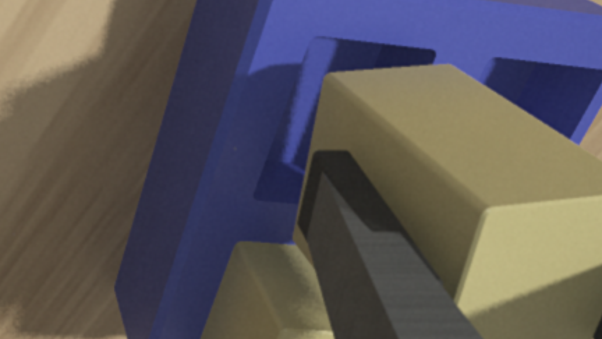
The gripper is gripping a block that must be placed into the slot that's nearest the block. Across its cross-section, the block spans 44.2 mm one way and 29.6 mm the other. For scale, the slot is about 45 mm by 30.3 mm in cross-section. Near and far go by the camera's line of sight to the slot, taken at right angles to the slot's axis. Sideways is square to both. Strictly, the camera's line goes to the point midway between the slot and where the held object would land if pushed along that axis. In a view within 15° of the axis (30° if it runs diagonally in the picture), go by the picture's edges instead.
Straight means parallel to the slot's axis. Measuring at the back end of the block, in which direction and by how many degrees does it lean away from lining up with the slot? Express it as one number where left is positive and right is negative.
-4°

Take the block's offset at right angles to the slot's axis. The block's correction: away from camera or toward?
Toward the camera.

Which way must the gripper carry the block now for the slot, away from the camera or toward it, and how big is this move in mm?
Toward the camera, 2.3 mm.

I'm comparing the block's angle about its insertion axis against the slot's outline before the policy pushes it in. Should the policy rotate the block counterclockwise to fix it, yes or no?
No.

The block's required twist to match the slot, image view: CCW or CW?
CW
